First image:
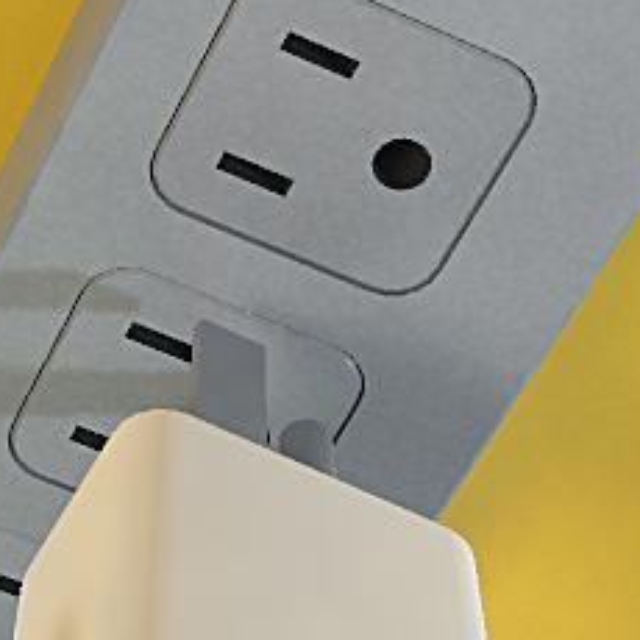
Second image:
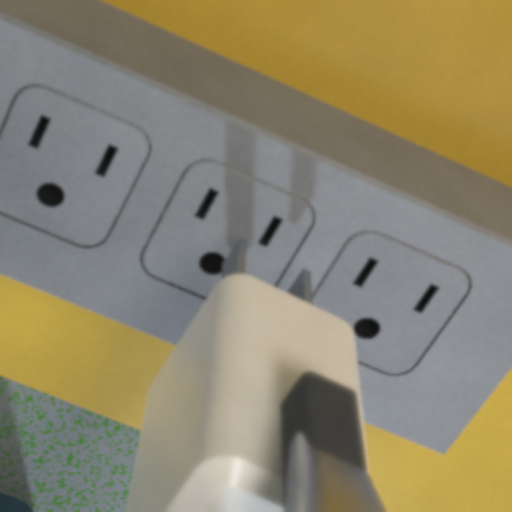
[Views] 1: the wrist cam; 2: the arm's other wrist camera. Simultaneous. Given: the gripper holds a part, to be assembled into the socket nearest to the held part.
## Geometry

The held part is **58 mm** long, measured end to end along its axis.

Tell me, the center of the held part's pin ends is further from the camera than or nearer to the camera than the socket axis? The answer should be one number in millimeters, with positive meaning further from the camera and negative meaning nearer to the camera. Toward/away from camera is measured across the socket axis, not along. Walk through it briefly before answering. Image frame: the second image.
The second image: tip at (252, 286), socket at (226, 239)
The first image: tip at (247, 411), socket at (184, 414)
Let g be the gap along the axis, d the offset away from the second image's camera, and s the offset to the right in the second image
s ≈ 5.2 mm
In the second image it looks 7.9 mm out along the axis: 0.56 g + 0.83 d - 0.02 s = 7.9
In the first image it looks 5.5 mm across the axis (right is positive): 1.0 d - 0.02 s = 5.5
Solving: g = 6.0 mm, d = 5.6 mm
=> 5.6

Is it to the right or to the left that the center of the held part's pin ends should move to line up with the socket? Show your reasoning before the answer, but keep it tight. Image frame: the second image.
Tip at (252, 286), socket at (226, 239)
Gap along the axis ≈ 6.0 mm
Pushed straight in, it lands at (253, 266)
Its miss has a component of 28.4 px to the right
Scale that way ≈ 5.48 px/mm
Offset = 28.4 / 5.48 = 5.2 mm
=> left

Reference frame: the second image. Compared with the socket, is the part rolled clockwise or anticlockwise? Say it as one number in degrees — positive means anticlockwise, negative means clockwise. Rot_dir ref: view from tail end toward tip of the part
-3

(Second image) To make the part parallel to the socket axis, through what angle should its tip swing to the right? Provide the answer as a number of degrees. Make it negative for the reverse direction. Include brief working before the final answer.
Tip at (252, 286)
30 mm back along its center line: (246, 410)
If it were straight, that would be at (249, 410)
The difference has a component of 2.6 px to the left
At about 6.75 px/mm, that's 2.6 / 6.75 = 0.4 mm
Its tail end leans asin(0.4 / 30) = 1° that way, so its tip points to the right
=> -1
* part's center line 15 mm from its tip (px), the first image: (246, 528)
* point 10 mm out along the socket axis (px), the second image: (223, 272)
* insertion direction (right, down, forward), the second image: [0.05, -0.40, 0.92]
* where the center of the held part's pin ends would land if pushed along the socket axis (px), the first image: (247, 370)

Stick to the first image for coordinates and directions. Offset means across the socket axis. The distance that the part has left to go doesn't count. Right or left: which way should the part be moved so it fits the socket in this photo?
left
